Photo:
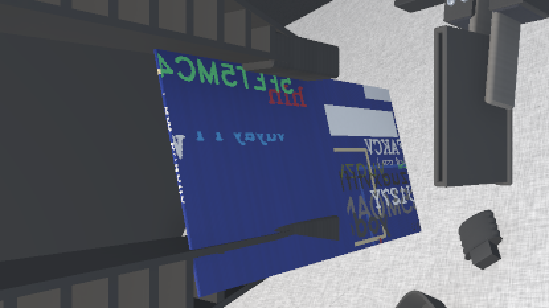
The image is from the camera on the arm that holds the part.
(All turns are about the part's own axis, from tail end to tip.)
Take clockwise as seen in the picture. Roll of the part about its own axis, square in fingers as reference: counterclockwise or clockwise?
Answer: counterclockwise
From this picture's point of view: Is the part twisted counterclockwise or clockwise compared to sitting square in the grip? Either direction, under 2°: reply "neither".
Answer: counterclockwise
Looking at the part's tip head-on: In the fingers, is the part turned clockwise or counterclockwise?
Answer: clockwise
